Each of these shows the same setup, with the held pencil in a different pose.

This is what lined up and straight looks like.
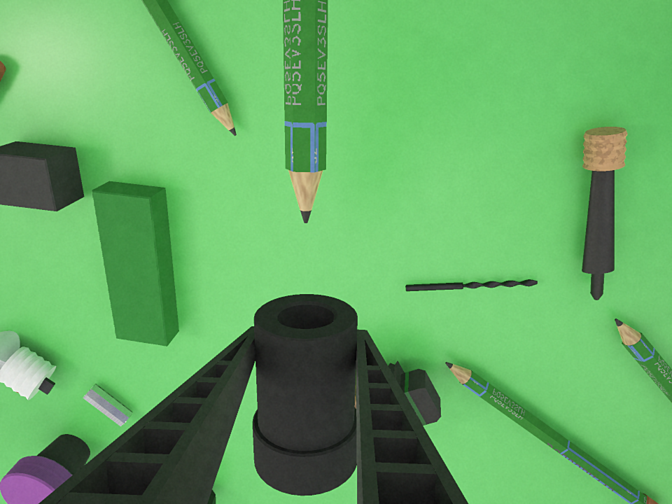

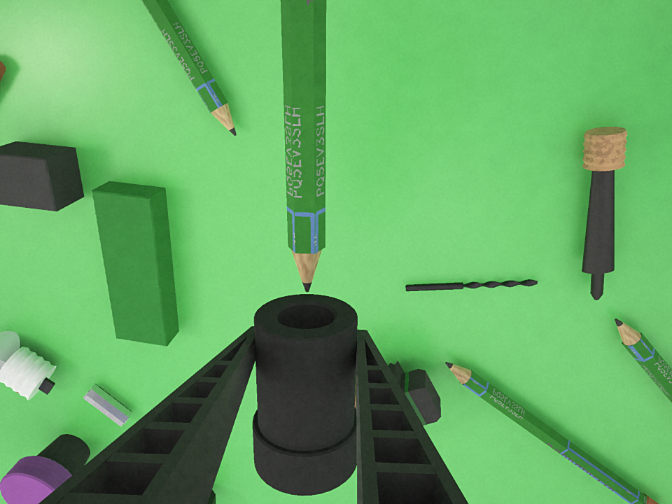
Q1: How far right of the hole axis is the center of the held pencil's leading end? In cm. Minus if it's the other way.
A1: 0.03
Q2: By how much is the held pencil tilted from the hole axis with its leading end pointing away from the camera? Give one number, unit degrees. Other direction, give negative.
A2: 6
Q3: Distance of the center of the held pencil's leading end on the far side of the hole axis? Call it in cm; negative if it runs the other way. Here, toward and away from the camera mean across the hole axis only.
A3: 0.54
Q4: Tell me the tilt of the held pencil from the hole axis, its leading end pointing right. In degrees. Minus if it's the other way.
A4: 1
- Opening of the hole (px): (306, 314)

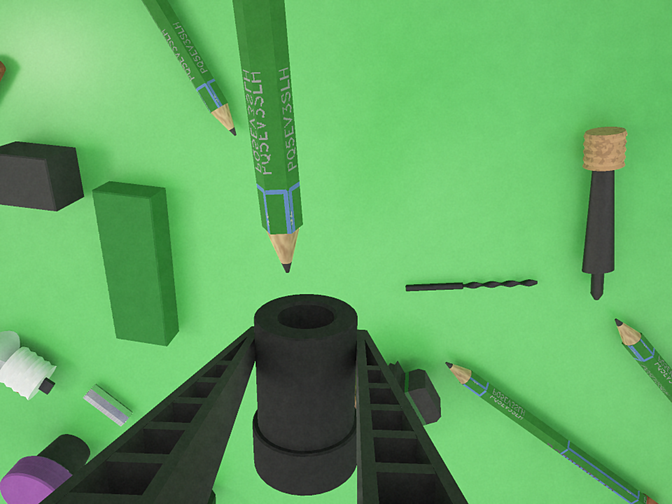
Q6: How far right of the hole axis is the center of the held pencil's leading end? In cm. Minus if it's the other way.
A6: -0.44
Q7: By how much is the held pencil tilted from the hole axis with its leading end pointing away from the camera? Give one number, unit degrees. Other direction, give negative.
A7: 12
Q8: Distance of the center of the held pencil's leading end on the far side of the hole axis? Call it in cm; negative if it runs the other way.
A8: -0.15
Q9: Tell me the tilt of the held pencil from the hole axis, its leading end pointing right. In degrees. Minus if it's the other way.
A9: 4
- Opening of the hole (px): (306, 314)

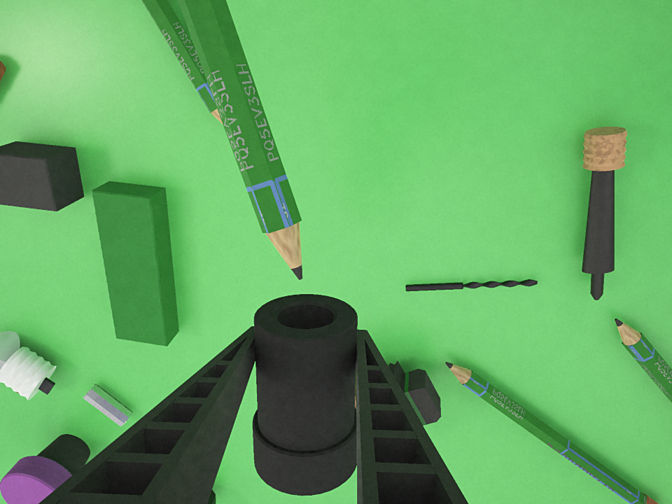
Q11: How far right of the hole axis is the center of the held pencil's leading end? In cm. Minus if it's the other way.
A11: -0.12
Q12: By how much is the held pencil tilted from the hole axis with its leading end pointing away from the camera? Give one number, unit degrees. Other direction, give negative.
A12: -8
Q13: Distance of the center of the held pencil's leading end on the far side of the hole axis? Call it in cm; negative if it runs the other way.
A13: -0.88
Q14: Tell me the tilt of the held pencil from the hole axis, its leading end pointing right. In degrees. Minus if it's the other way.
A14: 19
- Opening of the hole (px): (306, 314)

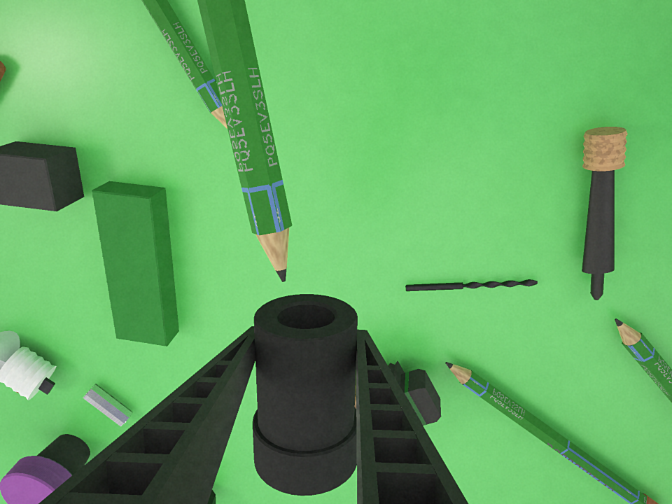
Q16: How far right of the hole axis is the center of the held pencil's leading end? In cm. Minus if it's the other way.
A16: -0.53
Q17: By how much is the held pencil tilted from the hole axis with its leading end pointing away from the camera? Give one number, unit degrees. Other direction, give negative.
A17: -4
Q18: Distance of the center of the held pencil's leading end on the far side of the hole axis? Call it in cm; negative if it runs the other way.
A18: -0.52
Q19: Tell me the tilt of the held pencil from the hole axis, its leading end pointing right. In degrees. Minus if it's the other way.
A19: 11
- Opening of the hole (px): (306, 314)

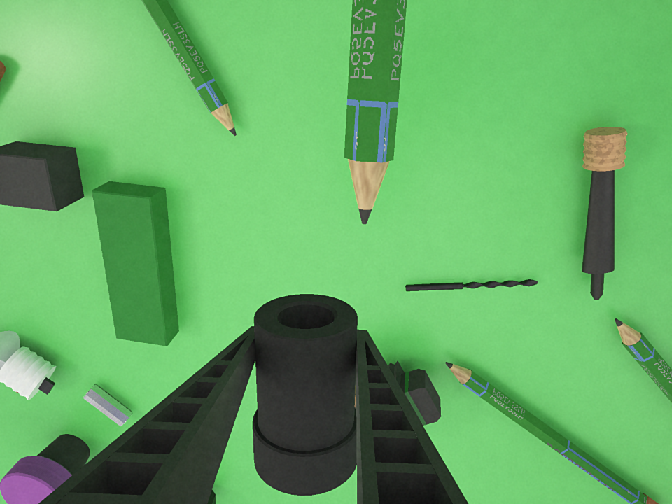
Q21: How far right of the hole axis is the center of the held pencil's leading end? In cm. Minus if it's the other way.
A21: 1.25
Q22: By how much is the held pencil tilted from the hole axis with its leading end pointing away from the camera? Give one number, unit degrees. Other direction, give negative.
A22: 0
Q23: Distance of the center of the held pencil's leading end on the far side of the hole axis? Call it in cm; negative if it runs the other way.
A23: -1.88
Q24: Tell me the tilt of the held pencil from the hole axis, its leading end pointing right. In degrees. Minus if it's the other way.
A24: -2
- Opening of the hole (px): (306, 314)

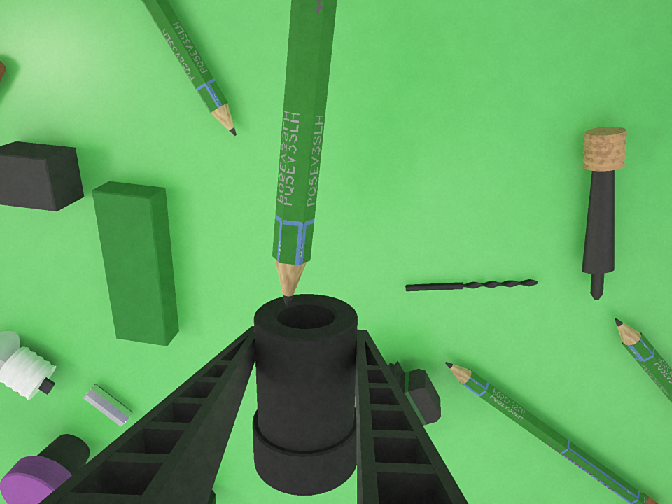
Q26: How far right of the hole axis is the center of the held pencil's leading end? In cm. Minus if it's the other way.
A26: -0.47
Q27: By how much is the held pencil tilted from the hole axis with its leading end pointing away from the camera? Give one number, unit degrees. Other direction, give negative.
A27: 1
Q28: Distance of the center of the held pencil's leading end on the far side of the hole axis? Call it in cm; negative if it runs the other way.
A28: 0.06
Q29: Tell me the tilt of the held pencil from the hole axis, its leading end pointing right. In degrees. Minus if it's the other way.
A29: -5
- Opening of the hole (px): (306, 314)
